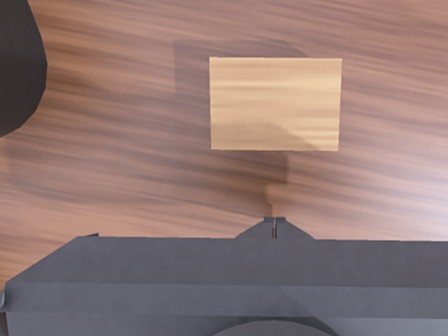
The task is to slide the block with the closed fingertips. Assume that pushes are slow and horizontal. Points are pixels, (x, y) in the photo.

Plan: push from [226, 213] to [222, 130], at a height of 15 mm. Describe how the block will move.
It slides, and turns clockwise by about 15° (seen from above).
